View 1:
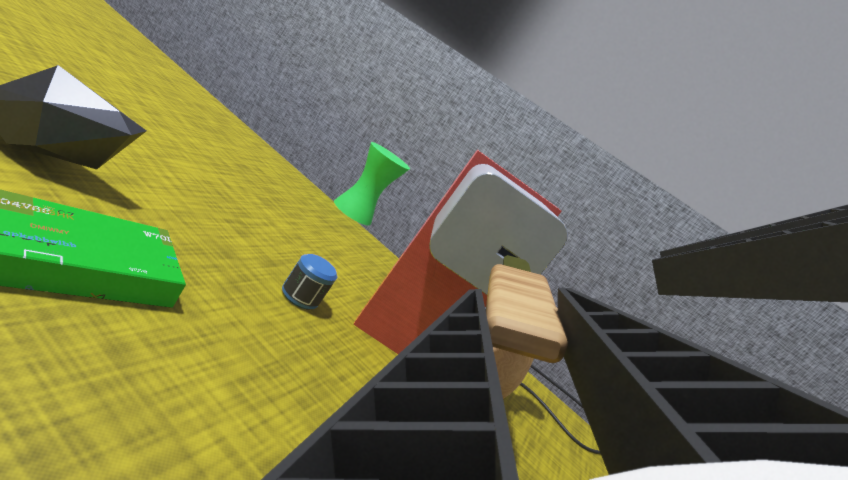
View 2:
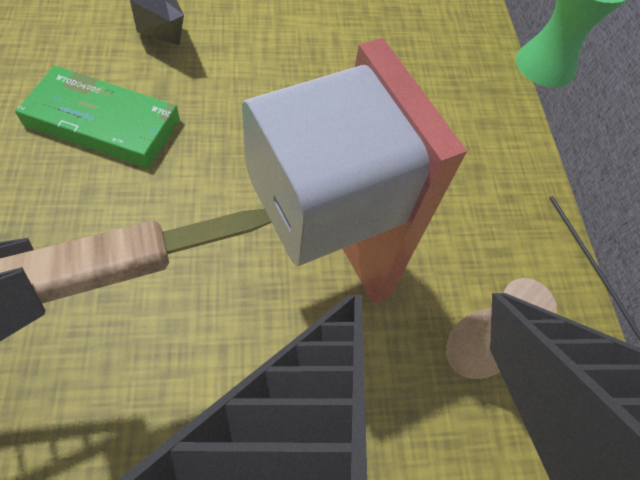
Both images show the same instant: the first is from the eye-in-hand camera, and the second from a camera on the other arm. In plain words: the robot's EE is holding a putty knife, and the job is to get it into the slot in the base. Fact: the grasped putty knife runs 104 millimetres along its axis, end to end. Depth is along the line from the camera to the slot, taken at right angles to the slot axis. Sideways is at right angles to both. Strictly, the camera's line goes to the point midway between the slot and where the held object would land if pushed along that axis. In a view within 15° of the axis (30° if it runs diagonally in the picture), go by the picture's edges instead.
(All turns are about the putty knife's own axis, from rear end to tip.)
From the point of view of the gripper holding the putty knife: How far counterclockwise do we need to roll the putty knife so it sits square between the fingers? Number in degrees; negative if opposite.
15.0
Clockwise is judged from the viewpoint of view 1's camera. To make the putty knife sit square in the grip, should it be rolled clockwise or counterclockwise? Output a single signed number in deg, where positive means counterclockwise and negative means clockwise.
15.0
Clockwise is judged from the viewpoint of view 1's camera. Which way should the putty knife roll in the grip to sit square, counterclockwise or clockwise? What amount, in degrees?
counterclockwise, 15.0 degrees
